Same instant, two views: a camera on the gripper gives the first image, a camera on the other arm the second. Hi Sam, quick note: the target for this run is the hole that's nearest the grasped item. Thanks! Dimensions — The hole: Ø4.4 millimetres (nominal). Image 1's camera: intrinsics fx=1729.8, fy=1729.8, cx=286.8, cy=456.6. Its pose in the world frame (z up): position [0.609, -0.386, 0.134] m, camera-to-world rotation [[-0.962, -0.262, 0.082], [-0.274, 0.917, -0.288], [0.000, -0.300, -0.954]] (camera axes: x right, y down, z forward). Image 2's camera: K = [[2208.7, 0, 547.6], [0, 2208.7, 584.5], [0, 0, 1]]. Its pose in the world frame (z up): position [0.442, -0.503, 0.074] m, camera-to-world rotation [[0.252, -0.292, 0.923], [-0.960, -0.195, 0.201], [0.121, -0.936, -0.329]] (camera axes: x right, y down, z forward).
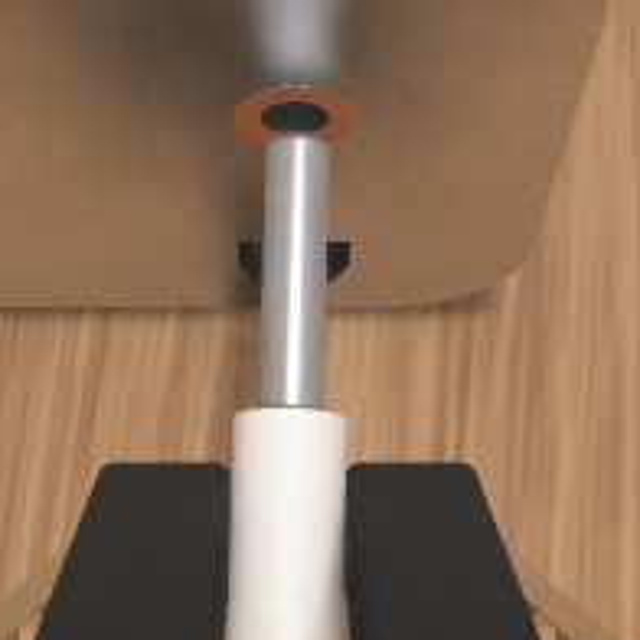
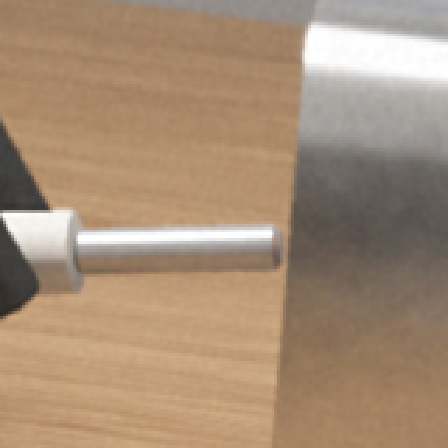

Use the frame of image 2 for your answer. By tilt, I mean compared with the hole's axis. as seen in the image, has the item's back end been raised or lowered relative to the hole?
it's been lowered.
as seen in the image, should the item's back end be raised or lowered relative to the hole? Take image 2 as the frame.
it should be raised.
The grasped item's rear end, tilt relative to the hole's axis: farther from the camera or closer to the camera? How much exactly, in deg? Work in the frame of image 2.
farther, 3°
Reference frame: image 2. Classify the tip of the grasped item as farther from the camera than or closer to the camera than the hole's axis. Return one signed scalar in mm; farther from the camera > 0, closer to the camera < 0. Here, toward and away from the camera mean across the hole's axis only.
0
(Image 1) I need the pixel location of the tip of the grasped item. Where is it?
[298, 139]
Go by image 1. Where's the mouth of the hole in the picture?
[295, 117]
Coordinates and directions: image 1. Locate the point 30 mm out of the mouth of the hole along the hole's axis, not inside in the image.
[295, 574]
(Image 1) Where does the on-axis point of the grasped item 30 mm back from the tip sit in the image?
[284, 613]
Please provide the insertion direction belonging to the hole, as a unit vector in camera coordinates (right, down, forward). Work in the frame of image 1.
[0.00, -0.95, 0.30]
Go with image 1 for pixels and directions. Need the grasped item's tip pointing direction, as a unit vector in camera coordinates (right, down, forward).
[0.03, -0.99, 0.15]
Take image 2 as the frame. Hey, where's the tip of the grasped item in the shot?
[281, 247]
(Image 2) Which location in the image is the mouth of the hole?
[302, 256]
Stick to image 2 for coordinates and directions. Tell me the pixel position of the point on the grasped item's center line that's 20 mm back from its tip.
[53, 253]
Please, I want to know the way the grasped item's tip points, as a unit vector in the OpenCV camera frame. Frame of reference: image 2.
[1.00, -0.02, -0.02]
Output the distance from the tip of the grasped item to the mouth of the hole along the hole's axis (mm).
2 mm
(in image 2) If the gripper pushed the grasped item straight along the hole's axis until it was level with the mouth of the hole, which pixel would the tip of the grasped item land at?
[302, 250]
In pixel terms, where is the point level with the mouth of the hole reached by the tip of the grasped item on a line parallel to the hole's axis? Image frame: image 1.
[298, 113]
